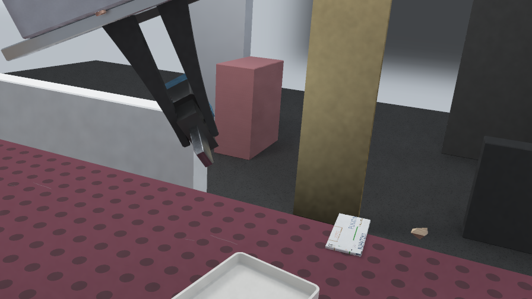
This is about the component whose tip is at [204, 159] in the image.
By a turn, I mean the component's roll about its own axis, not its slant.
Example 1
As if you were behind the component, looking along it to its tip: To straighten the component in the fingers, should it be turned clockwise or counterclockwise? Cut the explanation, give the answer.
counterclockwise
